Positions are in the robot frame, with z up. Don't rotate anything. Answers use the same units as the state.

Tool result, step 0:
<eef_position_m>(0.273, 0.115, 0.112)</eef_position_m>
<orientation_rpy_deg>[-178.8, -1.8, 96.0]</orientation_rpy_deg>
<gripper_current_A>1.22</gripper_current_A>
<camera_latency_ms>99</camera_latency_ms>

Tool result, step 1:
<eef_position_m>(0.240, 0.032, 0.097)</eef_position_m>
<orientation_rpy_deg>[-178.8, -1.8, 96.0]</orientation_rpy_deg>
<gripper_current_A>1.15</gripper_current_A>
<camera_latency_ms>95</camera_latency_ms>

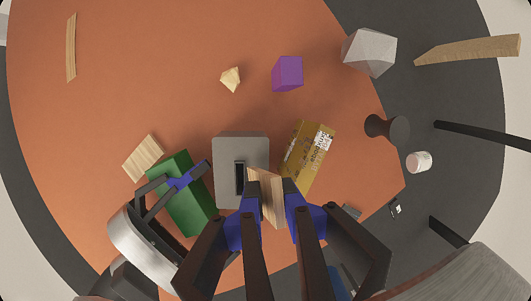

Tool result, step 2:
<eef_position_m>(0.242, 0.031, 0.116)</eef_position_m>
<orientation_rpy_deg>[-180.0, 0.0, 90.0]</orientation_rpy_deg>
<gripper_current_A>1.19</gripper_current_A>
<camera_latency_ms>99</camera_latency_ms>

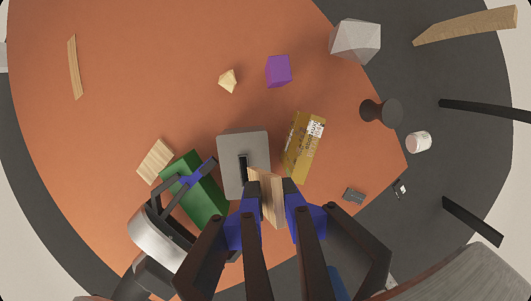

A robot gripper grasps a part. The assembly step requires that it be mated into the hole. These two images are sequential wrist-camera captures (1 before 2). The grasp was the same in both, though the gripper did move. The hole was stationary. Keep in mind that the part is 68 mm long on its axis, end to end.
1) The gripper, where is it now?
(0.242, 0.031, 0.116)

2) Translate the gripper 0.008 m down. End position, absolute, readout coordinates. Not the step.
(0.242, 0.031, 0.108)
